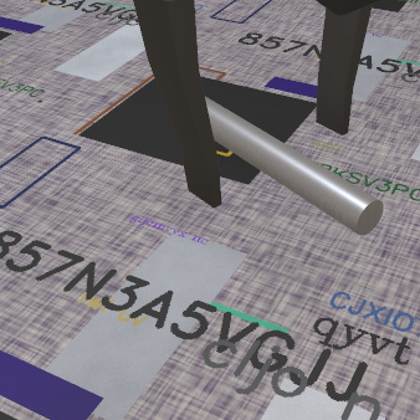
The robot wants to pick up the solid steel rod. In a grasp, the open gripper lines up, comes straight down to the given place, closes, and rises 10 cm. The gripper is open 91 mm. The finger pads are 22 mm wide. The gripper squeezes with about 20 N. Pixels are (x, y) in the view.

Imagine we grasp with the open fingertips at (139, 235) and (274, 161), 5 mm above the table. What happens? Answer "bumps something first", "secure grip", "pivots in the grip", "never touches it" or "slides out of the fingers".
bumps something first
